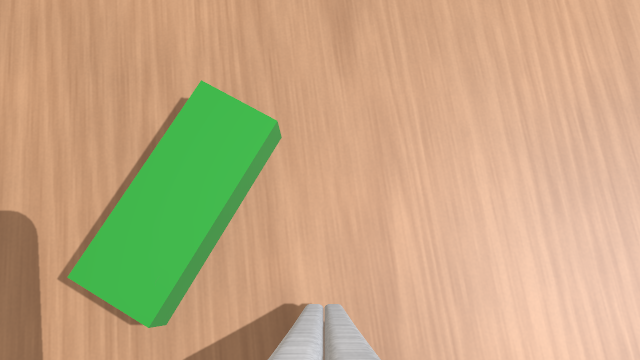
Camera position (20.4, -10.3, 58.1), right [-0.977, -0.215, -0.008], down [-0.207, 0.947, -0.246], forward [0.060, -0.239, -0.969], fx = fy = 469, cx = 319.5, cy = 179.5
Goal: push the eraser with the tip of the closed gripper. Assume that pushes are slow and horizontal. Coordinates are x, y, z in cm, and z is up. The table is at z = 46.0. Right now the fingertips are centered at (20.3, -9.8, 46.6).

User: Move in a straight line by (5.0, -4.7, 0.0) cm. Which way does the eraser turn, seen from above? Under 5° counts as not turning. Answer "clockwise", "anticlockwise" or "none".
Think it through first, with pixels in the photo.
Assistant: The push goes from (323, 320) to (178, 100).
In the photo, it goes mostly up.
The center of mass is at (184, 201).
The push's line passes right of the center of mass.
Pushing up, right of the center of mass, turns it counterclockwise.
Answer: anticlockwise

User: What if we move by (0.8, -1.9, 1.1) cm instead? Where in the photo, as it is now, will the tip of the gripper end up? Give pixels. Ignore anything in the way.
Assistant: (306, 230)
